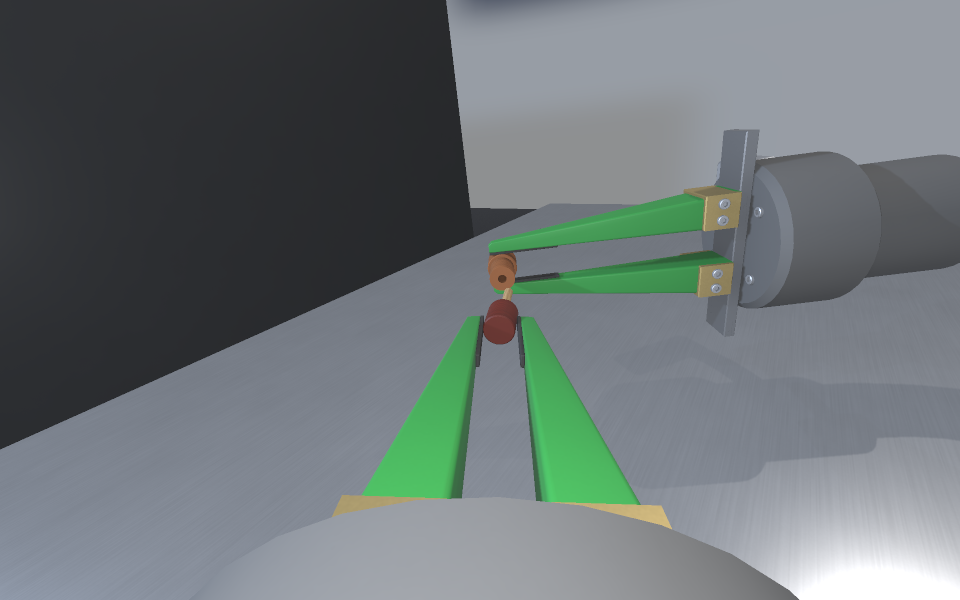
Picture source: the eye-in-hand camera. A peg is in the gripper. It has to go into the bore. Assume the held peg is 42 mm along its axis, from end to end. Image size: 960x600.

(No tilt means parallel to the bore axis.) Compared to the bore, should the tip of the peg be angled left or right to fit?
Left.

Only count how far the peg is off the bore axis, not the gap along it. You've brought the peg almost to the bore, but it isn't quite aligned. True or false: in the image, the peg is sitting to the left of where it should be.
False

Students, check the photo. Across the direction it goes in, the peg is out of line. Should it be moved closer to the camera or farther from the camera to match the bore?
Closer

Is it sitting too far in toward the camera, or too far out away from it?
Too far out away from it

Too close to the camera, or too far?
Too far.
